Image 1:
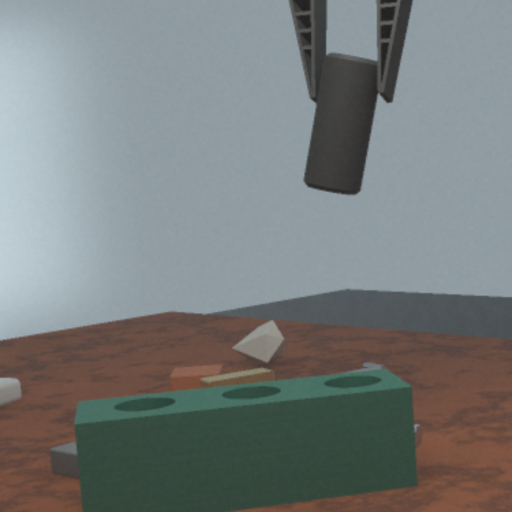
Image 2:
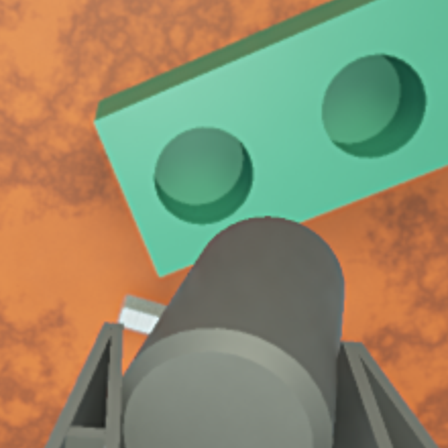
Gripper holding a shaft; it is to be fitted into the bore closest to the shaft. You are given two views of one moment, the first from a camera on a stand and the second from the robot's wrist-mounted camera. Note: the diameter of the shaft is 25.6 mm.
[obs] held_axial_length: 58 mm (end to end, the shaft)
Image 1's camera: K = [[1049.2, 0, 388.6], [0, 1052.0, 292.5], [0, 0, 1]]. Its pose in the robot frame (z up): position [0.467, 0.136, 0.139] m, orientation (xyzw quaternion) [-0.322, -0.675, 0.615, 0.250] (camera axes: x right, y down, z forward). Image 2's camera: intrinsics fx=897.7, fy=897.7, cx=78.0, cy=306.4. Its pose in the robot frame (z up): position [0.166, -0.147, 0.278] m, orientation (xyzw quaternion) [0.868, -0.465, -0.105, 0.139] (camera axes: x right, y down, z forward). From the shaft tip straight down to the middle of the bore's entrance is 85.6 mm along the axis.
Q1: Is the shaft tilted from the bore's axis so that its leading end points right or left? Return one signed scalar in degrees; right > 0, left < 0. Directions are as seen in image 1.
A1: -14

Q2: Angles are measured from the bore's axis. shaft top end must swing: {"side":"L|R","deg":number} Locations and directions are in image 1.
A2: {"side":"L","deg":14}

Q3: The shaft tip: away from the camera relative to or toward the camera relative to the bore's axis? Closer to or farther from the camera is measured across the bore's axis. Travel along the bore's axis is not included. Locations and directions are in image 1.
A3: Away

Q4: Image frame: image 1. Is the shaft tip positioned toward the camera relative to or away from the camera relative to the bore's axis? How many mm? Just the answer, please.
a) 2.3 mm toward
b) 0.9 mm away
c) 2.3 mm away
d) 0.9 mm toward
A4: c

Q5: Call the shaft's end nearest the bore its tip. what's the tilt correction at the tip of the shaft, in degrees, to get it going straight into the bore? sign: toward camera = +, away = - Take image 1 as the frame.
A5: +3°

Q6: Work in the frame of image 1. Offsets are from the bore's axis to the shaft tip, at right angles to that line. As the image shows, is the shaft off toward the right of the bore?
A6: No

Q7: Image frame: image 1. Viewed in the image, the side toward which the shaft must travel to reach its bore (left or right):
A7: Right
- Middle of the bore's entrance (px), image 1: (352, 381)
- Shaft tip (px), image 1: (331, 190)
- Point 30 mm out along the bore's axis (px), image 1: (348, 315)
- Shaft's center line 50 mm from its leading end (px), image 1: (351, 76)
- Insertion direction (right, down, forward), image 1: [0.06, 0.99, 0.12]
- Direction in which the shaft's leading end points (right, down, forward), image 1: [-0.18, 0.97, 0.16]
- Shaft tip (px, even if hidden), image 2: (268, 286)
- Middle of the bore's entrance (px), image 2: (203, 176)
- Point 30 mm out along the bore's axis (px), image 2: (213, 203)
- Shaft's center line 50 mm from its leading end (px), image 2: (225, 409)
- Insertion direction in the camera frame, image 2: [0.05, -0.34, 0.94]
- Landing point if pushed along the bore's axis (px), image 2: (220, 182)
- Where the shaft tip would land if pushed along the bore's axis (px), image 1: (343, 381)
